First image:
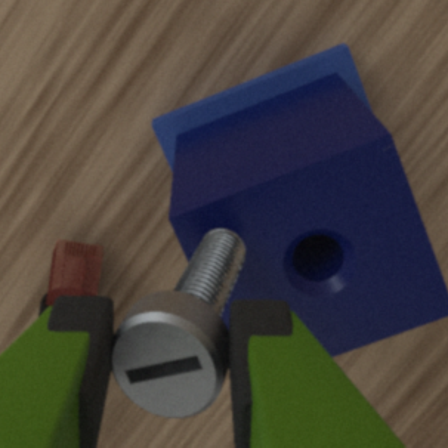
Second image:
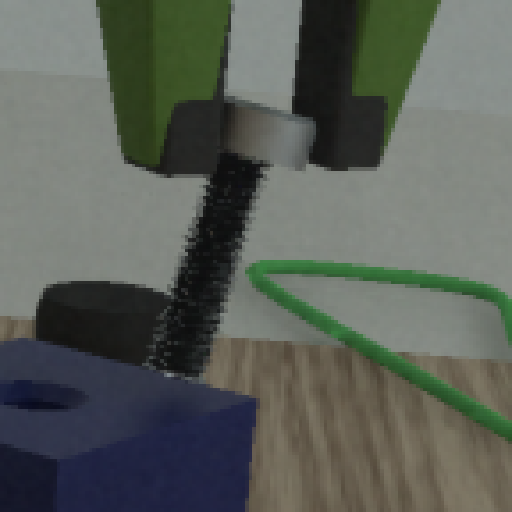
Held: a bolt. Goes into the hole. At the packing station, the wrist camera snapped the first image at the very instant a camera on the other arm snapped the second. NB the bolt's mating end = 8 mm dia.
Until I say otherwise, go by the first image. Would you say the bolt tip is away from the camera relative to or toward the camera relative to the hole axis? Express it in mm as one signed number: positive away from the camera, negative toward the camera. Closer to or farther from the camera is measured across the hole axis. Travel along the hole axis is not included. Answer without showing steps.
-7.4

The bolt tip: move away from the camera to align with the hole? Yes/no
Yes

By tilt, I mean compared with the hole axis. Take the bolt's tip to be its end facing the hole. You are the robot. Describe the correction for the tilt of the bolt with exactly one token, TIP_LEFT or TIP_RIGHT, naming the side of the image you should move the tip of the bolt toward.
TIP_LEFT

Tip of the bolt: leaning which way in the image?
Right
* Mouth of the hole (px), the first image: [319, 263]
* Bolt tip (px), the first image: [223, 249]
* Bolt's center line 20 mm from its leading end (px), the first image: [192, 310]
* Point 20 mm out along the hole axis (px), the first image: [342, 326]
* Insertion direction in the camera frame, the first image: [0.01, -0.24, 0.97]
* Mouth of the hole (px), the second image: [36, 395]
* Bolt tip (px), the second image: [173, 375]
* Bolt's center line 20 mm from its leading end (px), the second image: [222, 217]
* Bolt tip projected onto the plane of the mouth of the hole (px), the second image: [172, 394]
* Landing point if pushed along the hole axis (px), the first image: [223, 242]

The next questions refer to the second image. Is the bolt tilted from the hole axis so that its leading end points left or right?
Left

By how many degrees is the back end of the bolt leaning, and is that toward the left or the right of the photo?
12°, toward the right.

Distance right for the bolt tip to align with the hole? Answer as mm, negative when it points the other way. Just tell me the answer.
-16.2
